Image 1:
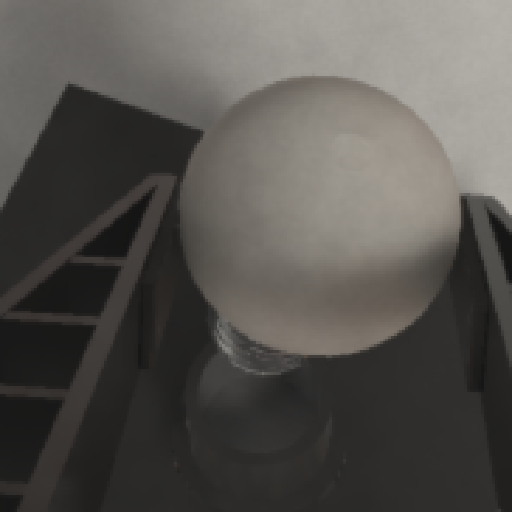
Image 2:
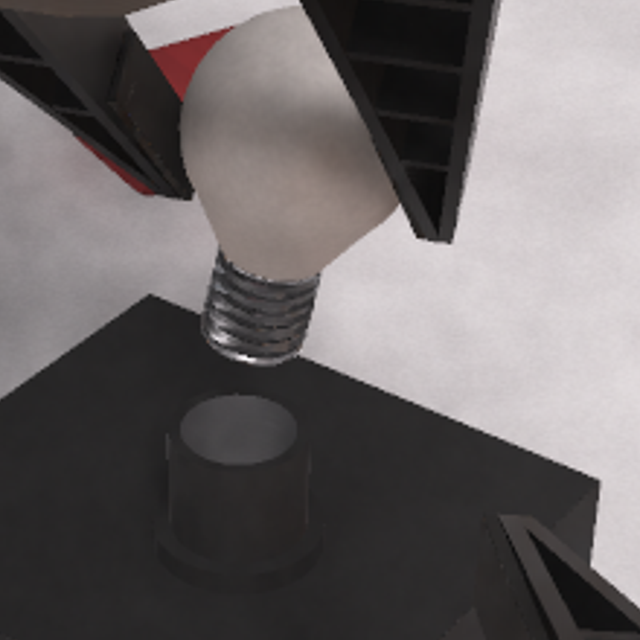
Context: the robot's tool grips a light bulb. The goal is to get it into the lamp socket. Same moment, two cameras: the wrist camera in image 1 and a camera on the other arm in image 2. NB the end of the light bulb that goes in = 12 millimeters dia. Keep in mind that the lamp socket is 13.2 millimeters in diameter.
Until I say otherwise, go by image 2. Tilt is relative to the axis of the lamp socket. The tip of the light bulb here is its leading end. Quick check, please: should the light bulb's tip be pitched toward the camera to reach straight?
Yes

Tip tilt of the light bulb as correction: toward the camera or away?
As correction, the tip should be tilted 2.6° toward the camera.

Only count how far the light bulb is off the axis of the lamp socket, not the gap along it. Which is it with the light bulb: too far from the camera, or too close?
Too far from the camera, 3.8 mm.

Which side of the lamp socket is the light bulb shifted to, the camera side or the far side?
The far side, 3.8 mm.

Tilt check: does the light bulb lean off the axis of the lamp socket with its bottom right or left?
left

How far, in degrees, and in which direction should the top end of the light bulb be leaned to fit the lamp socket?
10.8° to the left
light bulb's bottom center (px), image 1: (262, 323)
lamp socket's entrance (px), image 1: (259, 394)
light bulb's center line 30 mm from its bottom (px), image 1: (326, 200)
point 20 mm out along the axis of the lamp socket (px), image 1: (258, 325)
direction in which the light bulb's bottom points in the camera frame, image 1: [-0.17, 0.47, 0.87]
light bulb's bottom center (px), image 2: (251, 335)
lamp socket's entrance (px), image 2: (238, 428)
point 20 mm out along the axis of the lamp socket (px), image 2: (239, 279)
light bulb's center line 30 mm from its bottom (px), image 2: (308, 105)
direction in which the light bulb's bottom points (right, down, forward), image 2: [-0.14, 0.77, 0.63]
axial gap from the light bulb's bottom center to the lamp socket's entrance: 10.2 mm
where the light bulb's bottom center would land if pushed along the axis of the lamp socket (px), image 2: (250, 408)
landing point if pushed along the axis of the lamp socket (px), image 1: (262, 358)
